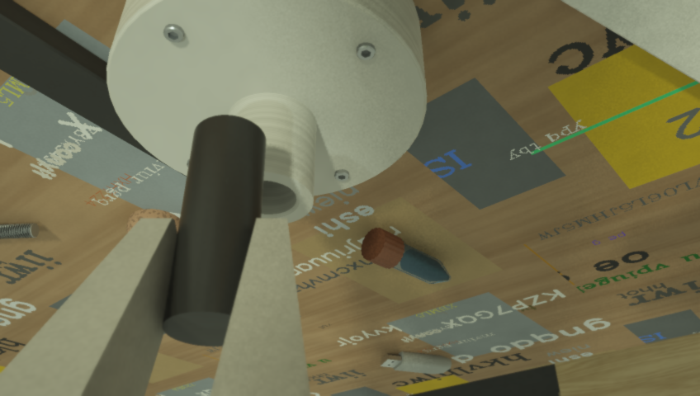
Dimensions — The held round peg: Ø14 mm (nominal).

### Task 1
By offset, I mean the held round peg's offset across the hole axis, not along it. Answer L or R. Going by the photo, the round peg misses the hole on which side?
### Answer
L
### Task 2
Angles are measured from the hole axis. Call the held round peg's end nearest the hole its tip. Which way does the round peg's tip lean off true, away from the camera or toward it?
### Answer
Away
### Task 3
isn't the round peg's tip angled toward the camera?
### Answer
no
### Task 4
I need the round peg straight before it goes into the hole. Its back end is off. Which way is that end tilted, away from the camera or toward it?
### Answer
Toward the camera.
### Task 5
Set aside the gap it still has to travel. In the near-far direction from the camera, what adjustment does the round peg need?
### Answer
Move it farther from the camera.
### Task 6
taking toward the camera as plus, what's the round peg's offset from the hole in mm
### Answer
+23.6 mm
